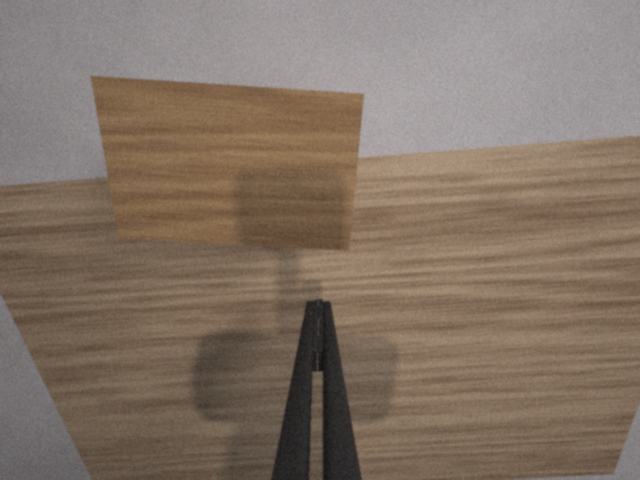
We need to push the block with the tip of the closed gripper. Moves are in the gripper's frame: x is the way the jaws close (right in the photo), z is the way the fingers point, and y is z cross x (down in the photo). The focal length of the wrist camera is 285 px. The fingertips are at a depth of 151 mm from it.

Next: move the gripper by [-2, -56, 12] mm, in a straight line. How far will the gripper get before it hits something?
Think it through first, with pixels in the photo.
Path of the gripper's tip: [318, 309] to [316, 200]
Height above the table: 59 mm to 57 mm
After 37 mm, a finger hits the block at [321, 230].
Answer: About 37 mm

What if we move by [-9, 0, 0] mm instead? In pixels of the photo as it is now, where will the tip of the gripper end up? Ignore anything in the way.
[300, 308]

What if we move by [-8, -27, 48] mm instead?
[307, 223]

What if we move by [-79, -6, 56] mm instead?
[204, 244]

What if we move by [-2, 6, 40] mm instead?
[315, 274]

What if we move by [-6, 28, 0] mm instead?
[307, 346]

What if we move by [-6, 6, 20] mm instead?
[308, 293]

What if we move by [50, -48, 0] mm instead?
[431, 230]
